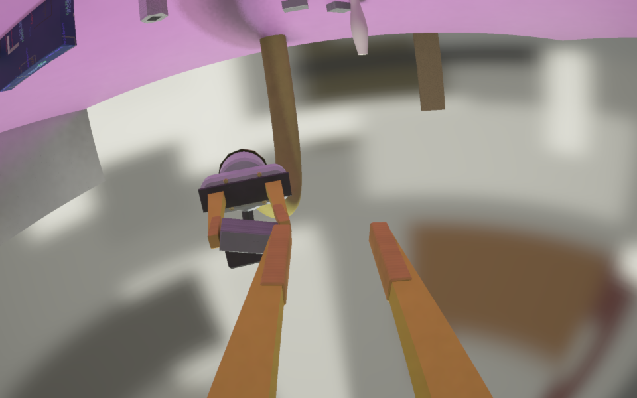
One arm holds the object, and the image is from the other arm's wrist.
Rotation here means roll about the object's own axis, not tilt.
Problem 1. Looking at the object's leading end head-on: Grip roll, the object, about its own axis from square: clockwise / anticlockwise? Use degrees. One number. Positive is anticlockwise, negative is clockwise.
-17
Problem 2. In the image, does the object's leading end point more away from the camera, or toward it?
Toward
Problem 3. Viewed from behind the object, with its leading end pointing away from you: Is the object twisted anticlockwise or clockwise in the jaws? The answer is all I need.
Anticlockwise
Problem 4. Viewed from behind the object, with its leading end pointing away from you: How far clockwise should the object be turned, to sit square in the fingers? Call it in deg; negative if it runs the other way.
17
